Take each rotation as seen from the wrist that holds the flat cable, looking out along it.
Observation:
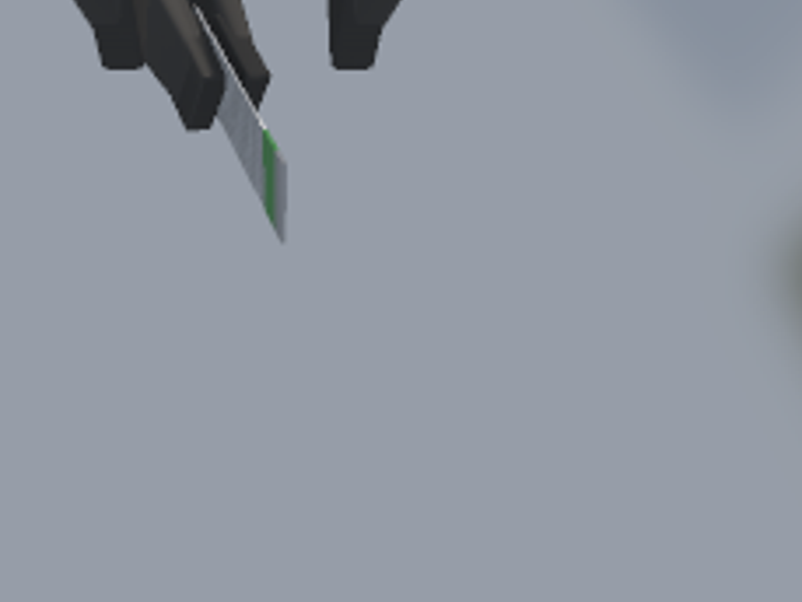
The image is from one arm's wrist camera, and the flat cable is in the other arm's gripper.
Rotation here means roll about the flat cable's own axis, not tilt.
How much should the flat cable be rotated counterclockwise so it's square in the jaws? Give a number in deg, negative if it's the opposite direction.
14
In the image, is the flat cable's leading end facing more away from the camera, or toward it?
toward
